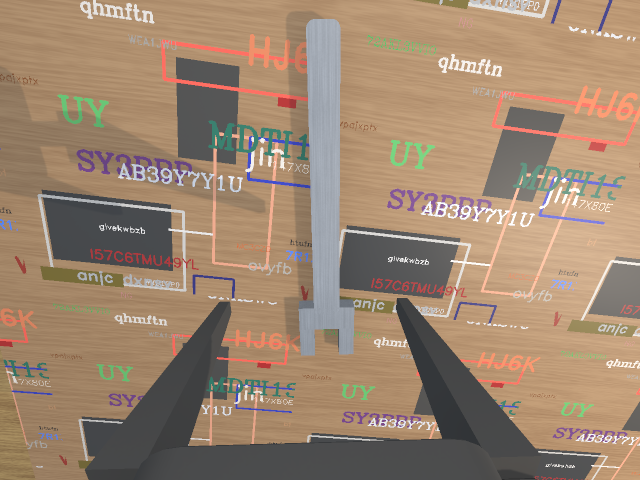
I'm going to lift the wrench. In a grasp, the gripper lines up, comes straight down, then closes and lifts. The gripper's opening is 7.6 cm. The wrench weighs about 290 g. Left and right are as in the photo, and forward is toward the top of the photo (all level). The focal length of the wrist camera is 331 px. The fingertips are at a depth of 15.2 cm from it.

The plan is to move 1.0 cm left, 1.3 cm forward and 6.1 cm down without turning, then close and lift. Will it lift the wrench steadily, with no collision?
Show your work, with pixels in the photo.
Open fingertips: (234, 233) and (358, 231)
Their height above the table: 0.5 cm
Way in: clear.
The fingers overlap it by 0.4 cm from their tips.
Width at the pads: 1.6 cm
Once gripped, the pads press on it head-on.
Weight: about 290 g
Center of mass: (325, 230), 0.1 cm horizontally from the middle of where it's gripped
The pads can hold that.
Answer: Yes

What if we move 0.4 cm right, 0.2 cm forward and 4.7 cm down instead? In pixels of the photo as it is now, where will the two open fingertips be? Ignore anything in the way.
(255, 259) and (384, 256)

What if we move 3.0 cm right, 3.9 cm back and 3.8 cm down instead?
(300, 326) and (424, 323)

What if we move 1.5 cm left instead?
(197, 307) and (364, 303)

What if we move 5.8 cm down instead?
(252, 254) and (374, 252)
